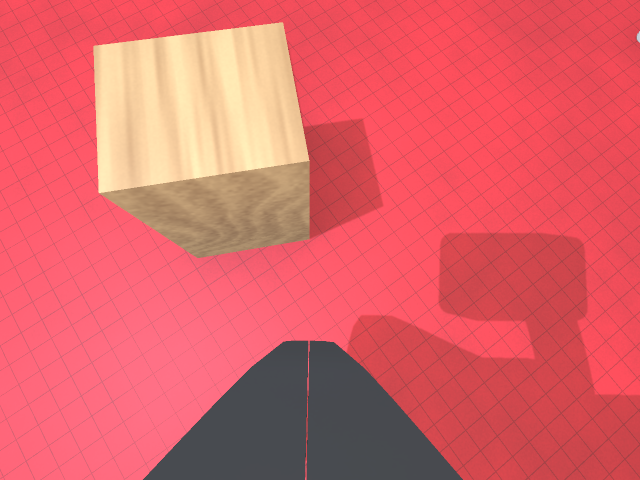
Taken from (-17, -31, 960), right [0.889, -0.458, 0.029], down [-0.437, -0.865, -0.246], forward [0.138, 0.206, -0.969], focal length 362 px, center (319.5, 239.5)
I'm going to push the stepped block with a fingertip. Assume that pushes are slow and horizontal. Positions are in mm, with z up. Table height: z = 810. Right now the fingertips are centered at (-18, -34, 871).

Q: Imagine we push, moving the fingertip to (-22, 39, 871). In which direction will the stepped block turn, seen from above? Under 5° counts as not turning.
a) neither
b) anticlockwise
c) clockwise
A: c

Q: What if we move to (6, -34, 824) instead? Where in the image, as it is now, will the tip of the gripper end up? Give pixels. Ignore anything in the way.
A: (367, 310)

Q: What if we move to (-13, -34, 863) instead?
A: (327, 334)

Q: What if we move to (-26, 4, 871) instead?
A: (213, 224)

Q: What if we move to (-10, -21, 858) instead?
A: (314, 287)

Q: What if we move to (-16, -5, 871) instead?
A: (263, 237)

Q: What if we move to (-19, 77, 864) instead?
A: (151, 24)

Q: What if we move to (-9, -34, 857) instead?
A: (339, 328)
